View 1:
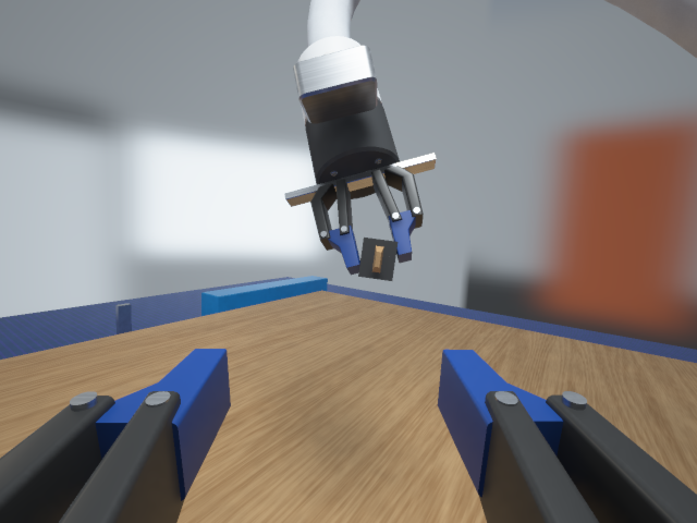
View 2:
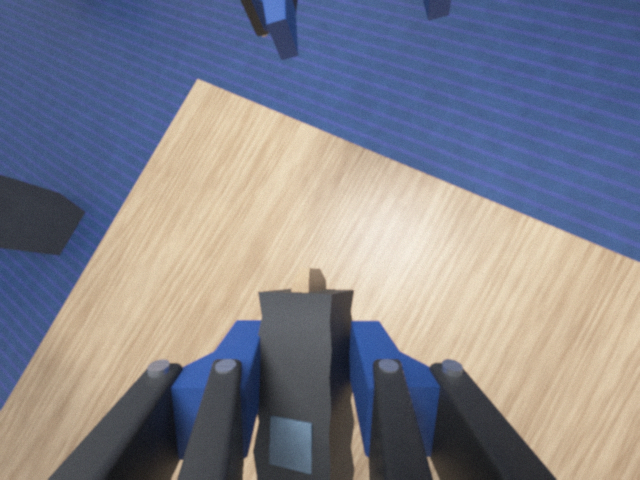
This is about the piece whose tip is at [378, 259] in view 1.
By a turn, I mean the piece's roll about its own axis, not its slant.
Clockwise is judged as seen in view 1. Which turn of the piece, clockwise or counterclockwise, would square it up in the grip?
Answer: Counterclockwise
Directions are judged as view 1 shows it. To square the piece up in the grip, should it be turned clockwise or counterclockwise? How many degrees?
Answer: Counterclockwise, 22 degrees
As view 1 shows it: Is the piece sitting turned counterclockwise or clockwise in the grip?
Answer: Clockwise
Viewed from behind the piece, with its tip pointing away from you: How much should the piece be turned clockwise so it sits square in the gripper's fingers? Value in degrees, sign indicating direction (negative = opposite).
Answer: +22
